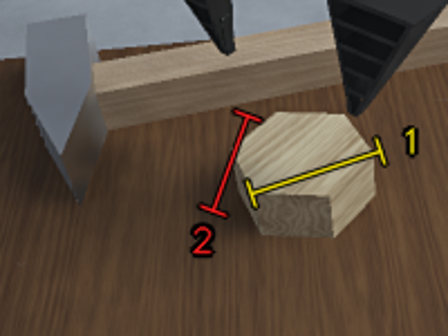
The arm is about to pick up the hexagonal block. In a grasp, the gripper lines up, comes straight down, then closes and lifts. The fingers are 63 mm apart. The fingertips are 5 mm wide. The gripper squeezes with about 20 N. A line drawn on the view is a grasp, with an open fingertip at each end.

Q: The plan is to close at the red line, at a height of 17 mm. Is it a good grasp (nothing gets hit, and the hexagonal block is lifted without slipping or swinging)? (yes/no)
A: no
